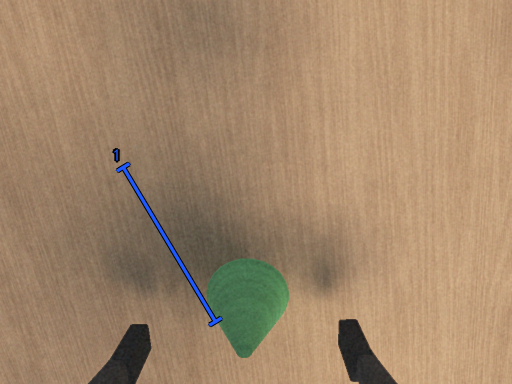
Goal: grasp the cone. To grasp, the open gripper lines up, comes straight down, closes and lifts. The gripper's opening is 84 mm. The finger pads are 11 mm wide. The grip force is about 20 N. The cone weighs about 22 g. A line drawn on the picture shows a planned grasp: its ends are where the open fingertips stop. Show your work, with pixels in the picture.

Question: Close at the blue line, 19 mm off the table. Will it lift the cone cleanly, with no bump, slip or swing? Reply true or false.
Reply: Open fingertips: (123, 167) and (215, 321)
Way in: a finger hits the cone at (229, 342).
Answer: false
